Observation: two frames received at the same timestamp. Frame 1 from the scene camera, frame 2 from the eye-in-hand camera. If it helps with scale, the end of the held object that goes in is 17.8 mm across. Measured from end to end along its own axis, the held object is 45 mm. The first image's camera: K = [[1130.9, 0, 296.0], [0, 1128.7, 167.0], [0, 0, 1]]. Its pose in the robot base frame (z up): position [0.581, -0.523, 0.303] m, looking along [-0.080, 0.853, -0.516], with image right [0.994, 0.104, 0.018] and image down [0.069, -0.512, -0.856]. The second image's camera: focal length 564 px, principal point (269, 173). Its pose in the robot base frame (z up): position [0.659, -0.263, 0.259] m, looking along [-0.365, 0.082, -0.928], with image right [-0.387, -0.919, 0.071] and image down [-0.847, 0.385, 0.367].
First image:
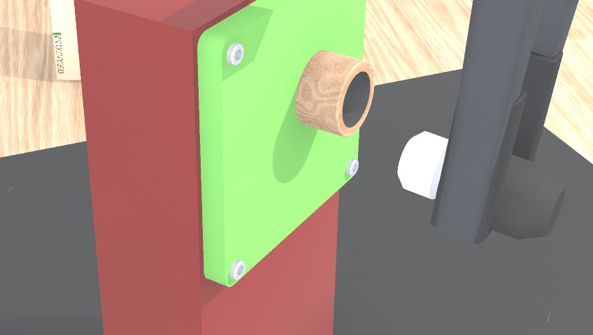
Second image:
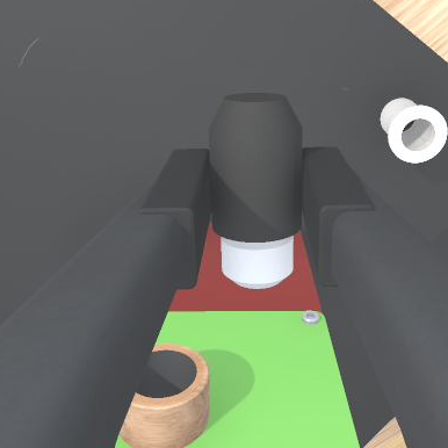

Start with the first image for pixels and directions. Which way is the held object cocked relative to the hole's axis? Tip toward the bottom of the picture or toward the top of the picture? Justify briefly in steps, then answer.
Tip at (407, 157)
30 mm back along its center line: (504, 193)
If it were straight, that would be at (503, 186)
The difference has a component of 6.0 px toward the bottom of the picture
At about 3.58 px/mm, that's 6.0 / 3.58 = 1.7 mm
Its rear end leans asin(1.7 / 30) = 3° that way, so its tip points toward the top of the picture
=> Up
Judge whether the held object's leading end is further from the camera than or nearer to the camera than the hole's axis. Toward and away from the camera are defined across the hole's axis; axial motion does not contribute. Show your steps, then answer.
The first image: tip at (407, 157), hole at (356, 99)
The second image: tip at (257, 277), hole at (162, 372)
Let g be the gap along the axis, d the offset away from the first image's camera, and s the offset downward in the first image
s ≈ 12.3 mm
In the first image it looks 18.7 mm out along the axis: 0.91 g + 0.41 d - 0.01 s = 18.7
In the second image it looks 24.3 mm across the axis (right is positive): -0.78 d + 0.62 s = 24.3
Solving: g = 30.3 mm, d = -21.4 mm
=> Nearer
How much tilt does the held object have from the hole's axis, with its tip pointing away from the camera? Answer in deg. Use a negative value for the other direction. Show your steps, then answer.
If it were straight, the held object would be seen about 69° from end-on
It's seen about 74° from end-on
Its rear end leans 74 - 69 = 5° further from the camera, so its tip points nearer to the camera
=> -5
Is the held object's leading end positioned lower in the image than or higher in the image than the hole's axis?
Lower
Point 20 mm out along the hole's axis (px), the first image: (413, 116)
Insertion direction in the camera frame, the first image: [-0.85, -0.28, 0.44]
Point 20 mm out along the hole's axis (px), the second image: (160, 310)
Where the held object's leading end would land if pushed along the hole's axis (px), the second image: (253, 373)
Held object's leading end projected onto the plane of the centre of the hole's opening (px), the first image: (317, 129)
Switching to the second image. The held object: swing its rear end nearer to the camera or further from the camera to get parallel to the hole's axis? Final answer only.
Nearer
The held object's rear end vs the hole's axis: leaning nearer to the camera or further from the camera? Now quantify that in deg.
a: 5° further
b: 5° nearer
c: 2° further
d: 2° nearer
a
